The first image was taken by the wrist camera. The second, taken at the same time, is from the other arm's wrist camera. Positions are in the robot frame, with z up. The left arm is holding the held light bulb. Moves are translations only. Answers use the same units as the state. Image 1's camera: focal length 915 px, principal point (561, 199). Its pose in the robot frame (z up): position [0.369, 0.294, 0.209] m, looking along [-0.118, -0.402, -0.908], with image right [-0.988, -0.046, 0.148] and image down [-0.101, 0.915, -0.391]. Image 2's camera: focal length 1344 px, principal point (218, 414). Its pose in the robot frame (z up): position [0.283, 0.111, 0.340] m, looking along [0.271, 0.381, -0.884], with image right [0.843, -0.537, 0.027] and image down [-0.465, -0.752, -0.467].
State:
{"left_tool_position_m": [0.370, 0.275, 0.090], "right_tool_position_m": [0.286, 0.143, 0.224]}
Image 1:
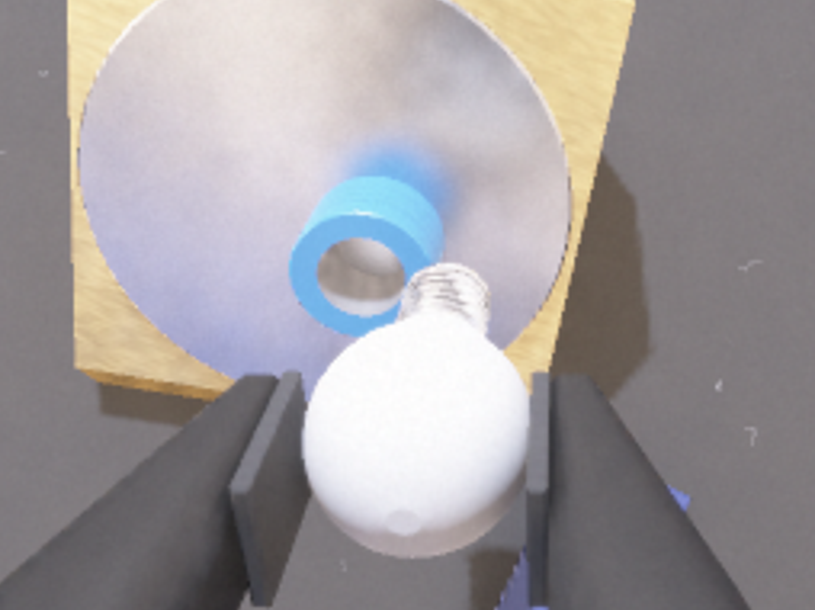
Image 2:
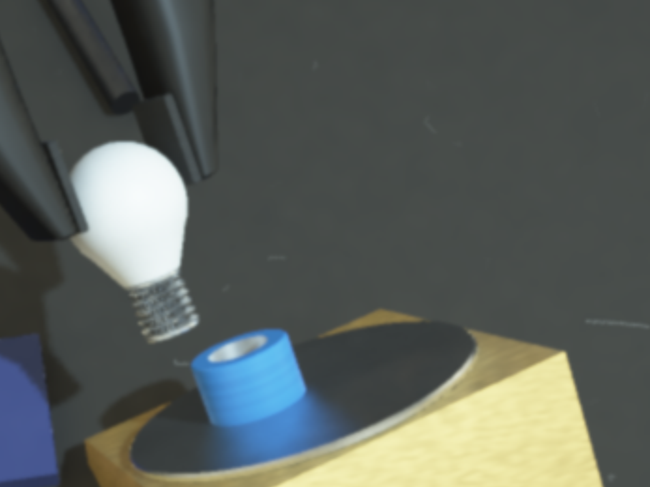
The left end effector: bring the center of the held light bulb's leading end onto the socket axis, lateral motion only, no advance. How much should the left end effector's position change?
[0.016, 0.003, -0.005]
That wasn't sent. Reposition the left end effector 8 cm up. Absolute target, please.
[0.370, 0.275, 0.170]
